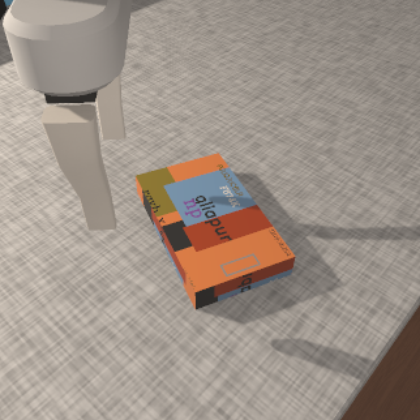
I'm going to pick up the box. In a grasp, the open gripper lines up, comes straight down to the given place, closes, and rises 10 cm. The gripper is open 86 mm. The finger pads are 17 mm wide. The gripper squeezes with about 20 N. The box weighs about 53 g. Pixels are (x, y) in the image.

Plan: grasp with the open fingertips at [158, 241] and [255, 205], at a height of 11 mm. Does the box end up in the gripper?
Yes
